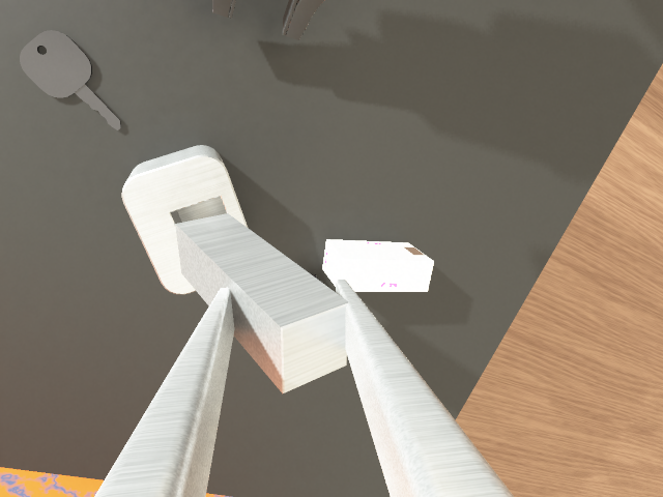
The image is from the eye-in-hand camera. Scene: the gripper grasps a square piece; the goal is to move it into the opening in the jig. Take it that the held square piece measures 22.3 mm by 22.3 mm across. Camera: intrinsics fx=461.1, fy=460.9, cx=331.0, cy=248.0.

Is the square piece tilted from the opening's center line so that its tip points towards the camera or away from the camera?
towards
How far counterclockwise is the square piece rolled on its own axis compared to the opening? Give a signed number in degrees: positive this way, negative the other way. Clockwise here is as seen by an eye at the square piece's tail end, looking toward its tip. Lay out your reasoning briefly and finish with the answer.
Across its tip, its midline runs from (179, 248) to (228, 237)
Matched to the opening, that would run from (180, 254) to (227, 232)
So it's rolled about 14° clockwise
Answer: -14
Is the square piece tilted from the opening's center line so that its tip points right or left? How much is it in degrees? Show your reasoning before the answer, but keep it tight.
Tip at (204, 242)
50 mm back along its center line: (259, 294)
If it were straight, that would be at (210, 291)
The difference has a component of 48.5 px right
At about 3.1 px/mm, that's 48.5 / 3.1 = 15.6 mm
Its tail end leans asin(15.6 / 50) = 18° that way, so its tip points left
Answer: 18° left
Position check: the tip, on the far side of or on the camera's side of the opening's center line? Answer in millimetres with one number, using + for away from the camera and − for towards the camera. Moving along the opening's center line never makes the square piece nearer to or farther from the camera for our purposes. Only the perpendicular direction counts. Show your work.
Tip at (204, 242), opening at (204, 227)
Gap along the axis ≈ 41.1 mm
Pushed straight in, it lands at (201, 217)
Its miss has a component of 10.8 px towards the camera
Scale that way ≈ 1.92 px/mm
Offset = 10.8 / 1.92 = 5.6 mm
Answer: -5.6
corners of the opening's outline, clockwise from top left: (170, 212), (220, 196), (237, 241), (189, 258)
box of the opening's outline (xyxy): [170, 196, 237, 258]
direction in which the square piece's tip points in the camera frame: [-0.57, -0.36, 0.74]
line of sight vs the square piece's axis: 30°
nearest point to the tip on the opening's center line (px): (208, 255)
